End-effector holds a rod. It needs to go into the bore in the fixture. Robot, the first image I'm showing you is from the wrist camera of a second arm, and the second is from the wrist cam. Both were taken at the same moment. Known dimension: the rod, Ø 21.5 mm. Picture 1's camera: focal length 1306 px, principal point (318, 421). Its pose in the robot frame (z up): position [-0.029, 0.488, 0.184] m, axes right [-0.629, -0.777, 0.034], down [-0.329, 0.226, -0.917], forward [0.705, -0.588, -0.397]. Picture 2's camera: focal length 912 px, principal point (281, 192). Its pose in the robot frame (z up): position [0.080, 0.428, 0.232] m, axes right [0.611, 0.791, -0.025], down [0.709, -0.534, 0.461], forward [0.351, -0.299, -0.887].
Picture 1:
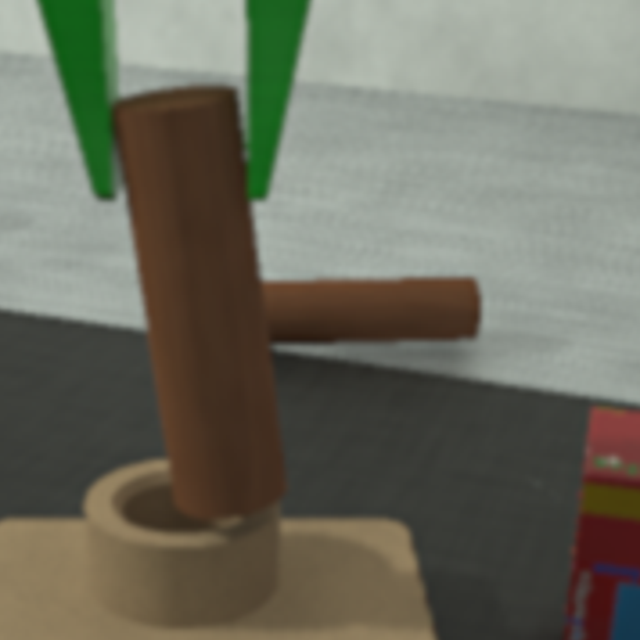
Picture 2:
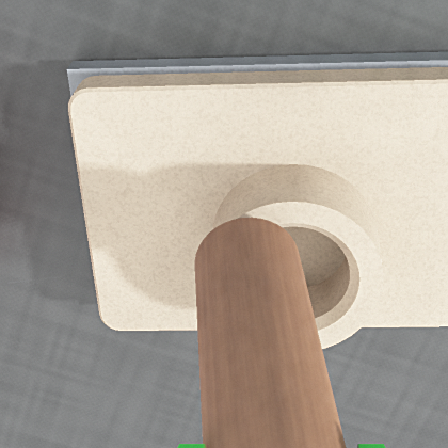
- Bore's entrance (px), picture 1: (183, 499)
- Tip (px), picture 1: (230, 492)
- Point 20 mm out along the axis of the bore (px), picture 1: (183, 406)
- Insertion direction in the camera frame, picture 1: [-0.03, 0.92, 0.40]
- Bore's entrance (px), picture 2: (293, 280)
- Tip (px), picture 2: (247, 263)
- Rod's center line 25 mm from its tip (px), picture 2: (257, 335)
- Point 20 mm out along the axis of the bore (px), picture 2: (292, 336)
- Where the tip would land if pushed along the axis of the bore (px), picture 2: (248, 249)
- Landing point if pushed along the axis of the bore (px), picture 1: (230, 519)

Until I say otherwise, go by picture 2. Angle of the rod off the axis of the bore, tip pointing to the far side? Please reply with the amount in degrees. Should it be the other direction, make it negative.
+1

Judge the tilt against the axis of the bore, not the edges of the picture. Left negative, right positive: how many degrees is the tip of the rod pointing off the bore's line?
-8°

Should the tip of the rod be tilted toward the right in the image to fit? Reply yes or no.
yes

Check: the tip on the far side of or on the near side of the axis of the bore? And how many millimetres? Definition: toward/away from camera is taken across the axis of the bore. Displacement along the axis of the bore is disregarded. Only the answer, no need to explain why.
7 mm to the near side
